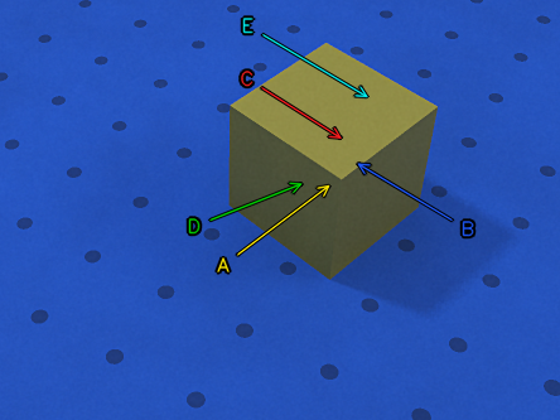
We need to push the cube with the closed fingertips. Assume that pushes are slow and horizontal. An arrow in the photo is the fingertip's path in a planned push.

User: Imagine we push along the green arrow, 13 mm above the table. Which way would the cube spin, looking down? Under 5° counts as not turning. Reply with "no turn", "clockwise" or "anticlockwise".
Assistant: clockwise
